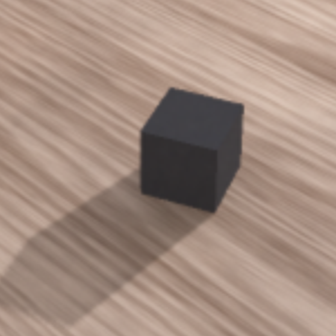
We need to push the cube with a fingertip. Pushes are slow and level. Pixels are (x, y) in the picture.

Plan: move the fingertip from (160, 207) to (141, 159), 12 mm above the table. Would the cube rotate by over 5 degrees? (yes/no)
yes
